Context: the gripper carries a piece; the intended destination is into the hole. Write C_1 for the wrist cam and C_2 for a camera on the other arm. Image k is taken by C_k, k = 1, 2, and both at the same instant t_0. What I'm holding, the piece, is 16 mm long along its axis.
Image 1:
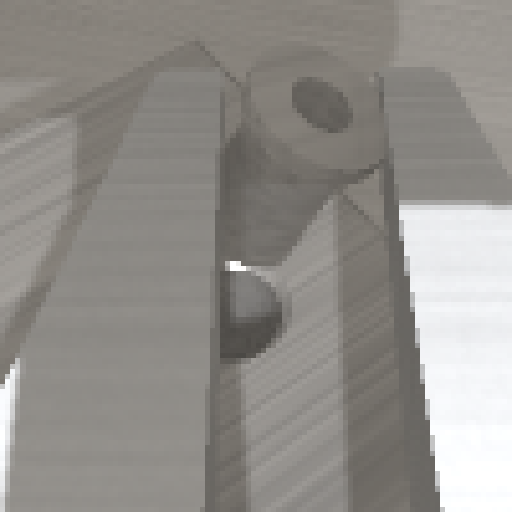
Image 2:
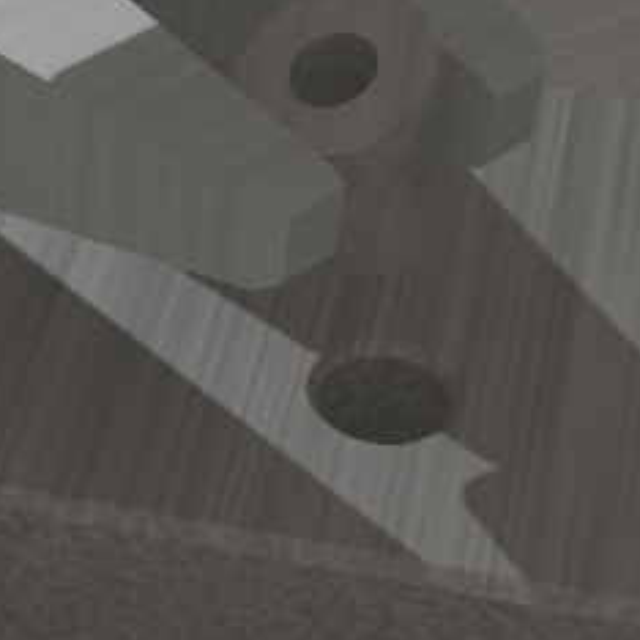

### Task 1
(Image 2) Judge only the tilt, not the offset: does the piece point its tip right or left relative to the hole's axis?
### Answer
right
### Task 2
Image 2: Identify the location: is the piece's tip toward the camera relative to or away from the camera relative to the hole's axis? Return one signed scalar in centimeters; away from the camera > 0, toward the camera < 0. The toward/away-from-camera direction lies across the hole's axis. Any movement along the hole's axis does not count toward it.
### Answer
0.01
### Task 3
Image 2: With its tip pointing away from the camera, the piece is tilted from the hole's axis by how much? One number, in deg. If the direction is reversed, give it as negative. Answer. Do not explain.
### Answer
20
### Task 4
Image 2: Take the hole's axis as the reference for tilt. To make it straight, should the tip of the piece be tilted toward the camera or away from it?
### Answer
The tip should be tilted 20° toward the camera.
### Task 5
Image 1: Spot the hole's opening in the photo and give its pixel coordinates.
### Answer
(230, 306)
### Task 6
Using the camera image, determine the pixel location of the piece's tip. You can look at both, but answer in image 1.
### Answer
(244, 220)
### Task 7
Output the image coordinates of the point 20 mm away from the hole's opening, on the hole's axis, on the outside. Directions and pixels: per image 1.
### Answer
(224, 167)
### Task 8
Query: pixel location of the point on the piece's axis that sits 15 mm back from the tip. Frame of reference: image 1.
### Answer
(316, 113)
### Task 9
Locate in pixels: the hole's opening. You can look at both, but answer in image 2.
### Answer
(385, 390)
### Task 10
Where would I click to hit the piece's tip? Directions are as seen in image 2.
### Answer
(374, 215)
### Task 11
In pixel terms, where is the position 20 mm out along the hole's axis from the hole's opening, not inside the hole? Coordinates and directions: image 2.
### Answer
(426, 170)
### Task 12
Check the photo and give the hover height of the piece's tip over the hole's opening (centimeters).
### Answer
1.57 cm
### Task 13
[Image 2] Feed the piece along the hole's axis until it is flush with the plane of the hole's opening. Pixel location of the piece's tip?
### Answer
(346, 384)
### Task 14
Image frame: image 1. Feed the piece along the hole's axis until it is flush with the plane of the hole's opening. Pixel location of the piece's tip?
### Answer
(247, 328)
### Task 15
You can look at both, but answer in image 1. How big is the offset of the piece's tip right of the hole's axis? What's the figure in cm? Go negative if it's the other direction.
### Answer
0.17
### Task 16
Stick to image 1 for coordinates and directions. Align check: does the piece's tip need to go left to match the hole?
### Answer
yes
